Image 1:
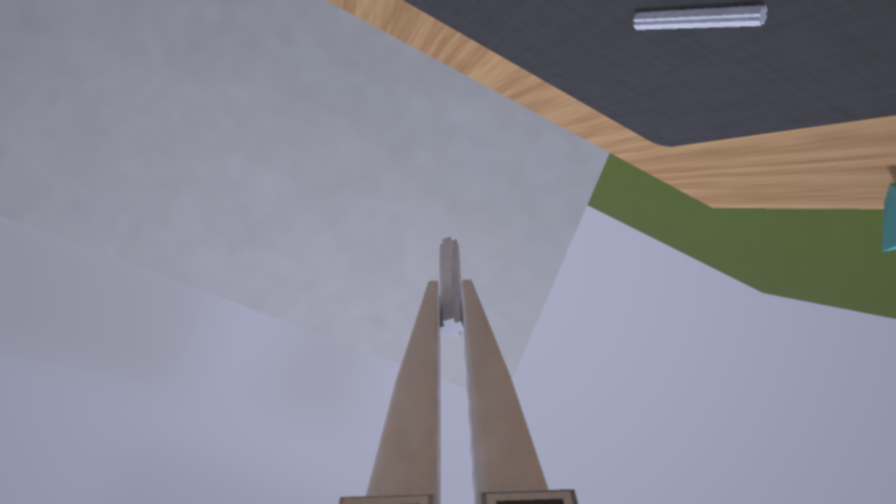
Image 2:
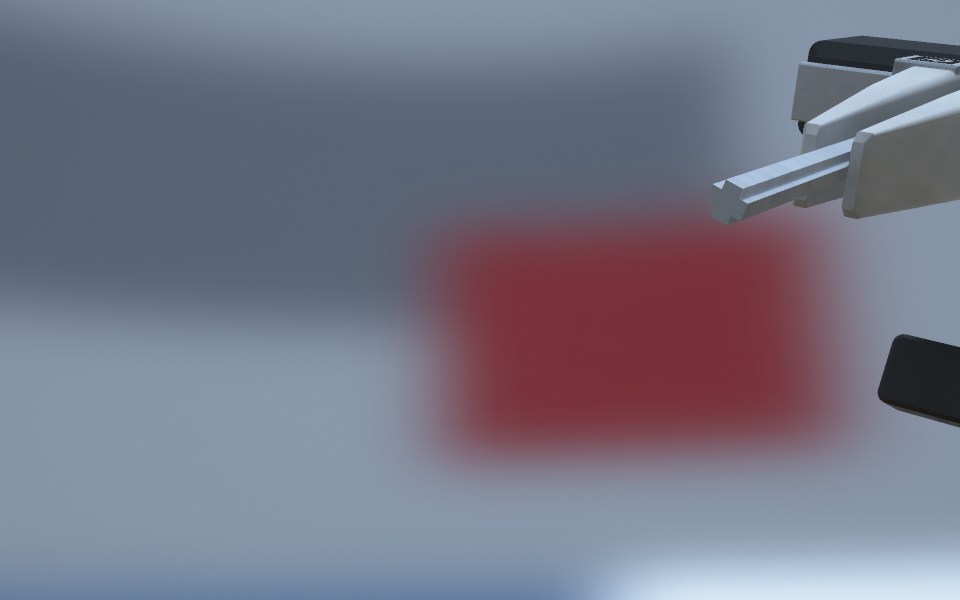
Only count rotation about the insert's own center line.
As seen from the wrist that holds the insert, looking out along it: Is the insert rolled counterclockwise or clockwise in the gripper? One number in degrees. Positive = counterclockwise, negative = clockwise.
16.9
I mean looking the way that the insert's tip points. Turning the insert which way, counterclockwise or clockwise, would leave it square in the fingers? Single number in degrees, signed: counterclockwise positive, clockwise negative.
-16.9
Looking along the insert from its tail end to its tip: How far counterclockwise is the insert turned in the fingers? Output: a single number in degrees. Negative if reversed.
16.9
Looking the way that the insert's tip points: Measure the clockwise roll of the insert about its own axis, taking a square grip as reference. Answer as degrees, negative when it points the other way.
-16.9
